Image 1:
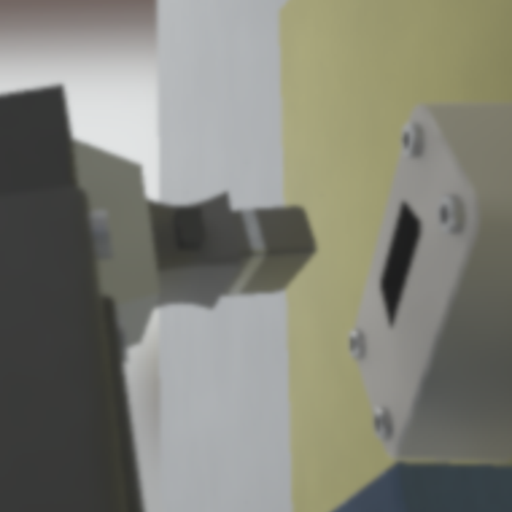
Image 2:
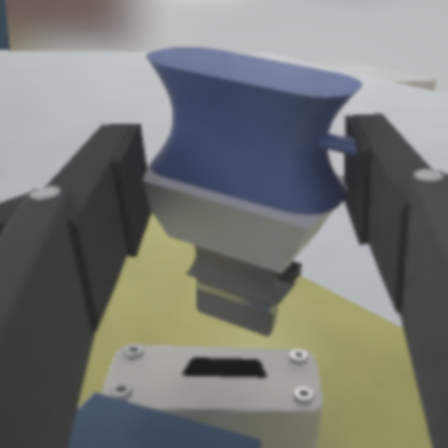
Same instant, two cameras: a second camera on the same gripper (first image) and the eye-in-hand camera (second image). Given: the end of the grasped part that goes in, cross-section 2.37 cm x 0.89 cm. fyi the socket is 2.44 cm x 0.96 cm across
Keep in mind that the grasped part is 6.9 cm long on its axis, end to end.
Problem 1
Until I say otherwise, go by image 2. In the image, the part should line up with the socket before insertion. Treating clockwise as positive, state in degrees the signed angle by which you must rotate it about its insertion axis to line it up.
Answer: -28°
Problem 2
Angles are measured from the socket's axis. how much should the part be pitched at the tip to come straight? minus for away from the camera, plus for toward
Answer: +6°
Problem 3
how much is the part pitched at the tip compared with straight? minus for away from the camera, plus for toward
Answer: -6°
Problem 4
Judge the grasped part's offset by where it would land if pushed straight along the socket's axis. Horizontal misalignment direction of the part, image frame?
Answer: right
